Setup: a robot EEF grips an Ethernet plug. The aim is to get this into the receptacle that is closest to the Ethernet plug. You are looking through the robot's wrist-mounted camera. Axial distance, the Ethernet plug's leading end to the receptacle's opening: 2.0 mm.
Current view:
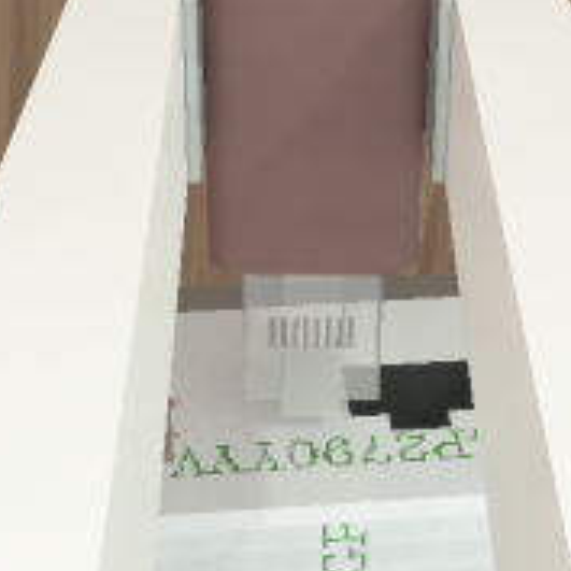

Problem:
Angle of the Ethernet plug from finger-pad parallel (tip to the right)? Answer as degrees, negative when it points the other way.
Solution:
0

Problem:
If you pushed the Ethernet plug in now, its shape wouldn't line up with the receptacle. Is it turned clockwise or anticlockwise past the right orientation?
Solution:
It's turned clockwise past it.

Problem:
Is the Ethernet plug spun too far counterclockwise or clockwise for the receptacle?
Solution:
Clockwise

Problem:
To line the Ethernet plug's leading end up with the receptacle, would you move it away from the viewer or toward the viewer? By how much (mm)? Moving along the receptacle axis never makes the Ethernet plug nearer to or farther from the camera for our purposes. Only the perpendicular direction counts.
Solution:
1.4 mm away

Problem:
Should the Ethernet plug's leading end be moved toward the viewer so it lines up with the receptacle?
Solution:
no
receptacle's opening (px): [412, 387]
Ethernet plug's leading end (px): [311, 376]
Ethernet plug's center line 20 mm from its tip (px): [313, 187]
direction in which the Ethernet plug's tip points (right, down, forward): [0.00, 0.88, 0.47]
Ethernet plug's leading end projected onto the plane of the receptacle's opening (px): [311, 394]
